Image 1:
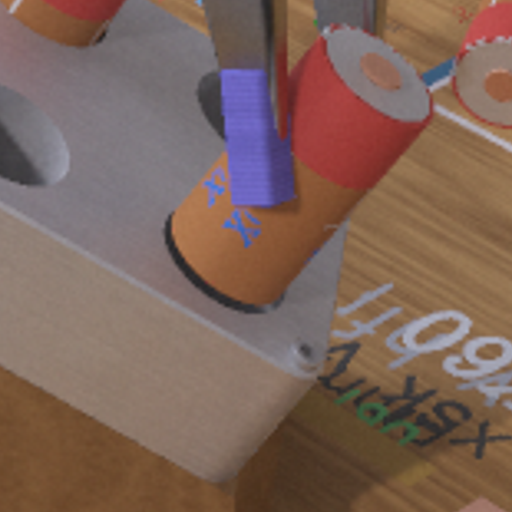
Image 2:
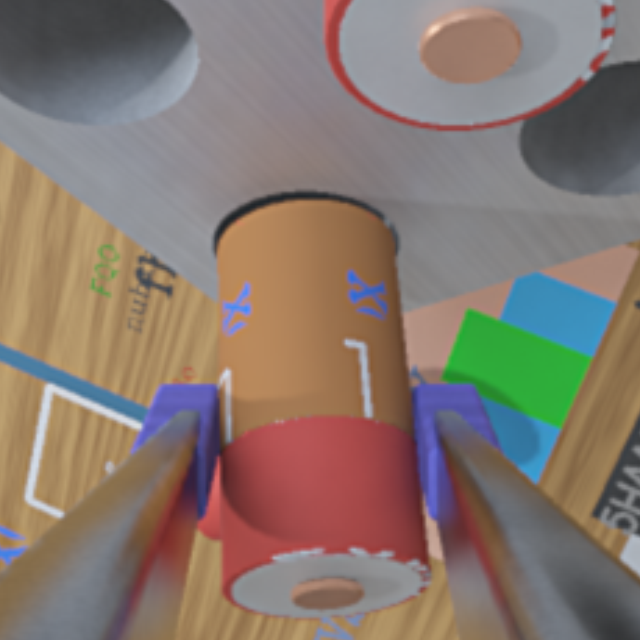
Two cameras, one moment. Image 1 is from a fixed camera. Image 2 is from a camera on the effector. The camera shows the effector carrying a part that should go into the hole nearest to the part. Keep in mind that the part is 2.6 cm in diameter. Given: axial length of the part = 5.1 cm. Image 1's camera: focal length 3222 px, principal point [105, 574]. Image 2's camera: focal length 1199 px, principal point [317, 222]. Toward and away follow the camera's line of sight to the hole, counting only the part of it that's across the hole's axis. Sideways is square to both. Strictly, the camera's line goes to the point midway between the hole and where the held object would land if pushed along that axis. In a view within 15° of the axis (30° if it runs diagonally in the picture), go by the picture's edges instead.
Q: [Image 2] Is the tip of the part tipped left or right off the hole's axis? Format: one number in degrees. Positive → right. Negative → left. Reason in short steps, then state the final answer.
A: Tip at [306, 249]
50 mm back along its center line: [326, 588]
If it were straight, that would be at [304, 588]
The difference has a component of 22.9 px right
At about 8.15 px/mm, that's 22.9 / 8.15 = 2.8 mm
Its rear end leans asin(2.8 / 50) = 3° that way, so its tip points left
=> -3
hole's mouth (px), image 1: [225, 259]
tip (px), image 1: [226, 255]
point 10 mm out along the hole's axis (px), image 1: [252, 225]
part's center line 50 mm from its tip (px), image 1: [378, 74]
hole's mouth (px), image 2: [306, 246]
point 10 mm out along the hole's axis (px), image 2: [305, 304]
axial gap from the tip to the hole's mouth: 0.8 mm
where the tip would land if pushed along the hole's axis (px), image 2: [306, 245]
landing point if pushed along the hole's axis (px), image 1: [223, 258]
